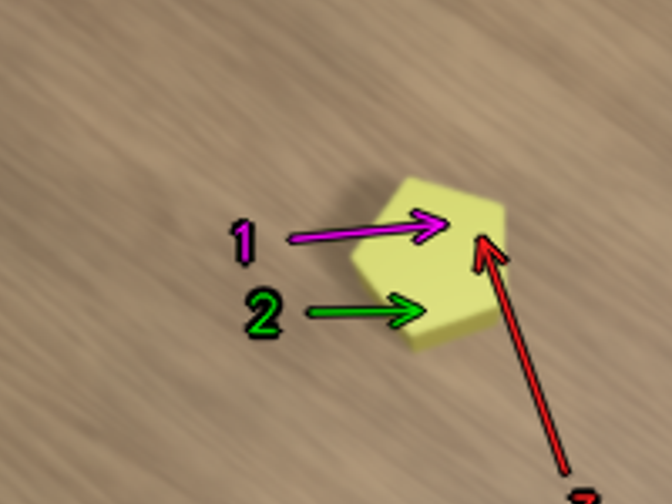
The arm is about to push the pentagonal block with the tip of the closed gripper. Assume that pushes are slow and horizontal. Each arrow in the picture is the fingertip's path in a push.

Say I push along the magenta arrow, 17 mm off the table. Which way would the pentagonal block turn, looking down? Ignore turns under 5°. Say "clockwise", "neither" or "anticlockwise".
clockwise

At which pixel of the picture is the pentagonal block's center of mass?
(435, 270)

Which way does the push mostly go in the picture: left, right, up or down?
right

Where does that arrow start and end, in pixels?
From (291, 239) to (442, 224)
